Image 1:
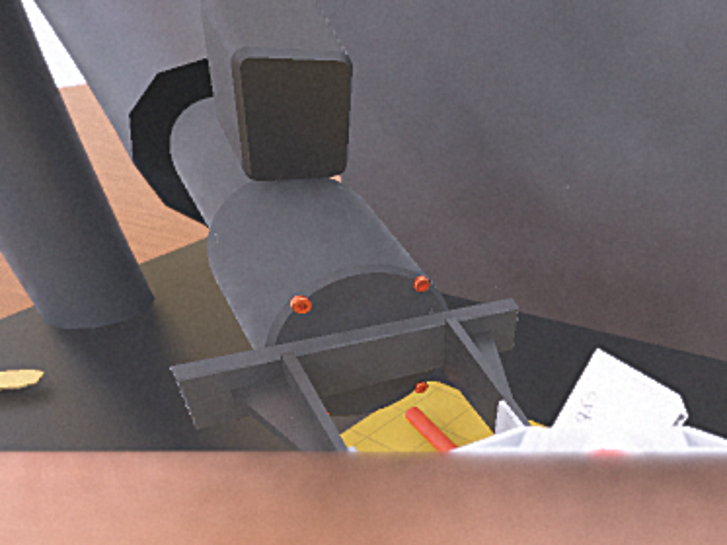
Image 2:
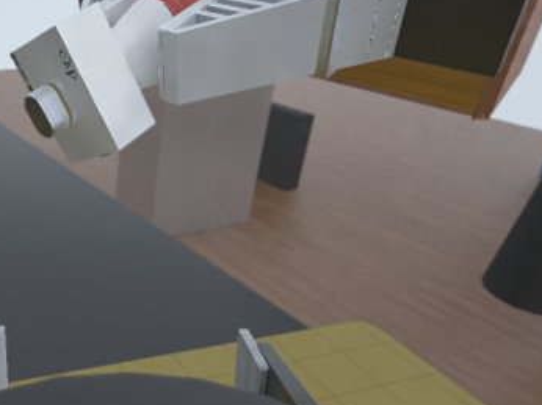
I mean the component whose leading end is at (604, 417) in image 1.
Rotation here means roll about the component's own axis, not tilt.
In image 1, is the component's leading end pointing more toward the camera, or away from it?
Away
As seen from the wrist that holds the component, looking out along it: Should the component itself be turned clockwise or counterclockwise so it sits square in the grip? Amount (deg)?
Counterclockwise, 30°
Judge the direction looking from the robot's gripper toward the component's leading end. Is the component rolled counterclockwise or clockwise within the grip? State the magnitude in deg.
Clockwise, 30°
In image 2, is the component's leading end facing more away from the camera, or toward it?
Toward
